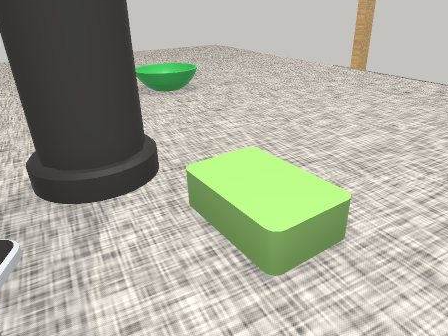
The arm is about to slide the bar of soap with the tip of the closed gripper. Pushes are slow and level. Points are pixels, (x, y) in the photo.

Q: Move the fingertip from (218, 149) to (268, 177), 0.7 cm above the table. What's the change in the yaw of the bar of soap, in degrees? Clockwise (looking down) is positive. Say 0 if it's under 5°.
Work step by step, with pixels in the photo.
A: In the photo, it goes mostly right.
The center of mass is at (260, 198). Projected to the push's height, it's at (260, 206).
The push's line passes above the center of mass.
Pushing right, above the center of mass, turns it clockwise.
Answer: 14
